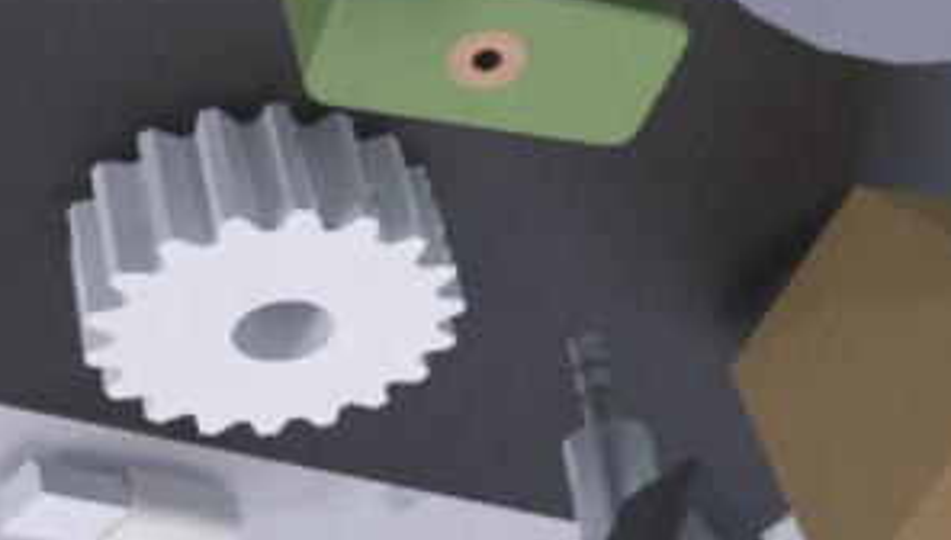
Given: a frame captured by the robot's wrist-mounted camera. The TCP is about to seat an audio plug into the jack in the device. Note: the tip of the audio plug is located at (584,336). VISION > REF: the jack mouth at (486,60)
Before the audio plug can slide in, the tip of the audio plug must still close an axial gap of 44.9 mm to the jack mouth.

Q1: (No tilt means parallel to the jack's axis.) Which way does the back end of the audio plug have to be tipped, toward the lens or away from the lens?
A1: Toward the lens
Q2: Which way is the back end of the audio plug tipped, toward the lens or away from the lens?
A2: Away from the lens
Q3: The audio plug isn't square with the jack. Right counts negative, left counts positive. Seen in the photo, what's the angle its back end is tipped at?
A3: 6°
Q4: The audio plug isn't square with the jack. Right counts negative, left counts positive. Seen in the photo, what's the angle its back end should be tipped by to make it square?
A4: -6°
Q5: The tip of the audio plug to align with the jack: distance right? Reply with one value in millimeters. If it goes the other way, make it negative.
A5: -0.4
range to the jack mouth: 20.4 cm
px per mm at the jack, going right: 8.0
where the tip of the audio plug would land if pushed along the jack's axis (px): (490,62)
